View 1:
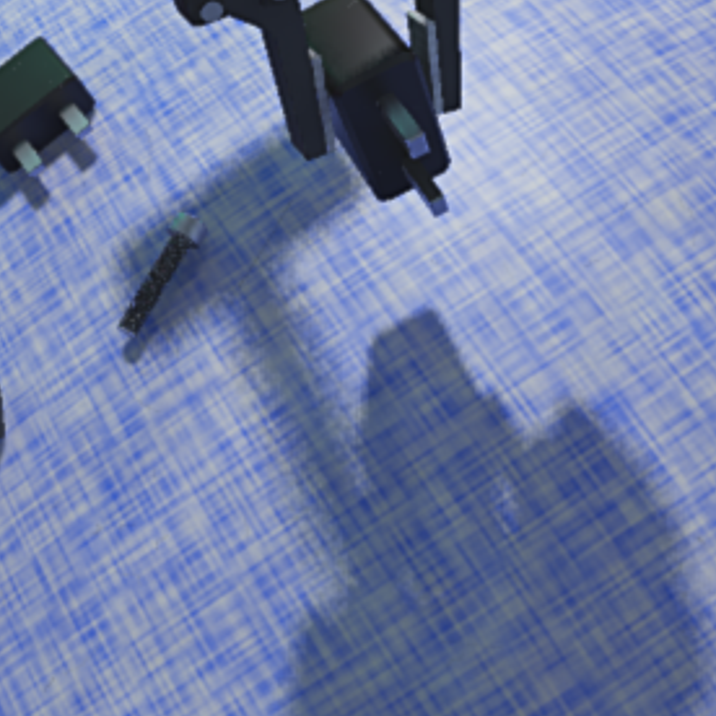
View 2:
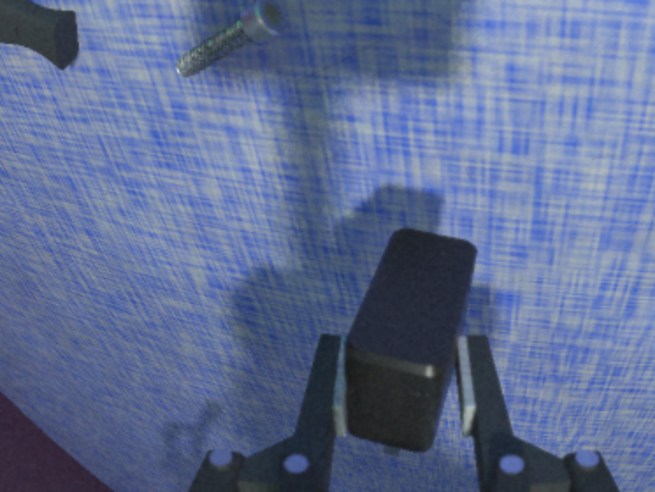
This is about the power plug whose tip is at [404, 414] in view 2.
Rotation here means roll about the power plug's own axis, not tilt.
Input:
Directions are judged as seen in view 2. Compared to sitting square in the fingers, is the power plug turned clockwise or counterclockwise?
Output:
clockwise

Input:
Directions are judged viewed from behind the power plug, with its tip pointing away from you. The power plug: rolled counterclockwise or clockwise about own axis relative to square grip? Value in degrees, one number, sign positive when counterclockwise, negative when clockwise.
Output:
-15

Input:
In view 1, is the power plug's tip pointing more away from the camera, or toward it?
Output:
toward
